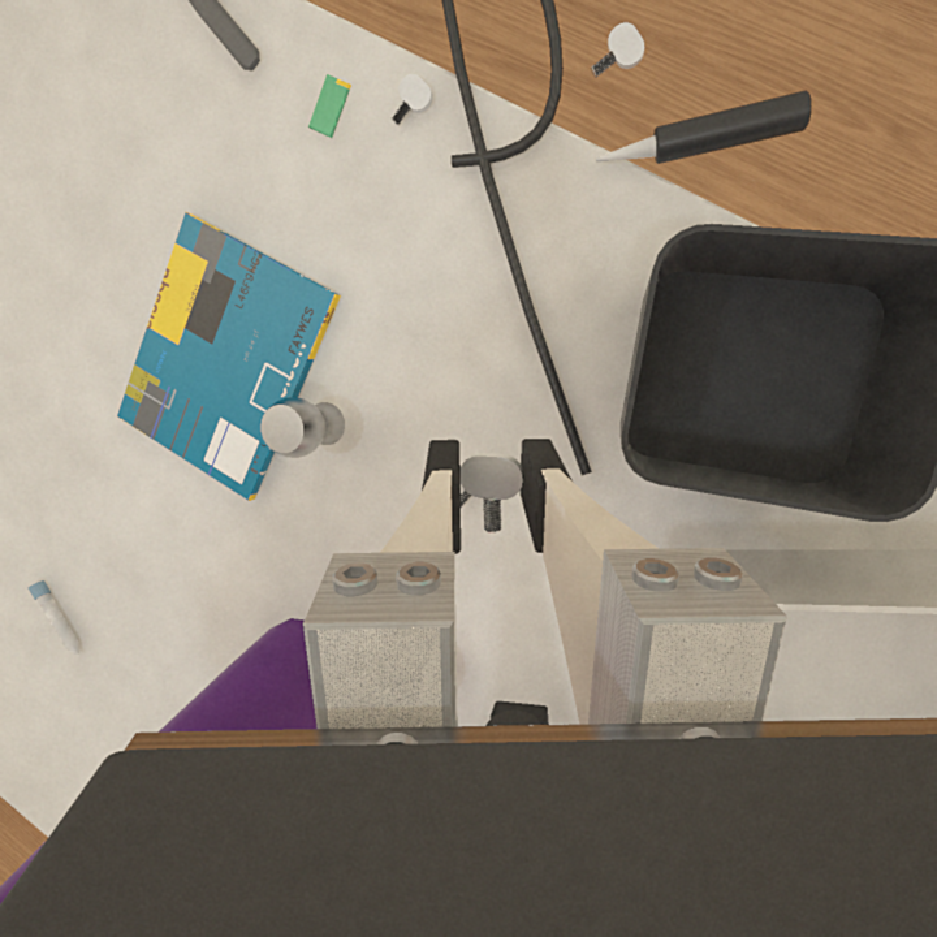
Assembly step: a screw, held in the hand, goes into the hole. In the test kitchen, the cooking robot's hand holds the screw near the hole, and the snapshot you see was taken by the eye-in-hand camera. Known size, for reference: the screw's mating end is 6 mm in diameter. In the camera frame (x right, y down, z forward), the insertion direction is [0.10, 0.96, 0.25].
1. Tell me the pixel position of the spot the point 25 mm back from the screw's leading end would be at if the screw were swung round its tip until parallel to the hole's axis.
(485, 454)

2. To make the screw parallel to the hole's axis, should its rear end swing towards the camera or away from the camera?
away

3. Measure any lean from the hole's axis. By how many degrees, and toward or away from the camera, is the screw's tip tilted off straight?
6.4 degrees, away from the camera.

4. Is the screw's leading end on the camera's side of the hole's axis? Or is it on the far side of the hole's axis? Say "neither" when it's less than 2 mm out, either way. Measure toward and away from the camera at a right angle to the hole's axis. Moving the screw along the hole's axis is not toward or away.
far side

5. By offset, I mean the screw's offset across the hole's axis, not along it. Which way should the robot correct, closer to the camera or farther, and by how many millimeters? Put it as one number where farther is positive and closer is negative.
-10 mm

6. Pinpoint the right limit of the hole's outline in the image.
(522, 728)

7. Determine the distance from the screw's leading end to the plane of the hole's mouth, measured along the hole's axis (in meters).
0.069 m

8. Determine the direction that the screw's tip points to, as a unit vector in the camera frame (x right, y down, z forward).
[0.03, 0.93, 0.35]

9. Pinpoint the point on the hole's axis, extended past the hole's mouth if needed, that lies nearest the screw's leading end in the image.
(495, 540)

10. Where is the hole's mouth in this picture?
(513, 729)

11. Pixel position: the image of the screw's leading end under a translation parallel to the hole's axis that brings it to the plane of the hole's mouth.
(509, 710)

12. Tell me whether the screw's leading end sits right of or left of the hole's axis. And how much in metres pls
0.000 m

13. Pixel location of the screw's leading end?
(492, 529)

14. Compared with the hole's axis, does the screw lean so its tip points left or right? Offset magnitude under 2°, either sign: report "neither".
left

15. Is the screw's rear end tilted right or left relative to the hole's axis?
right

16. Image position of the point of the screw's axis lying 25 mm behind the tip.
(491, 456)
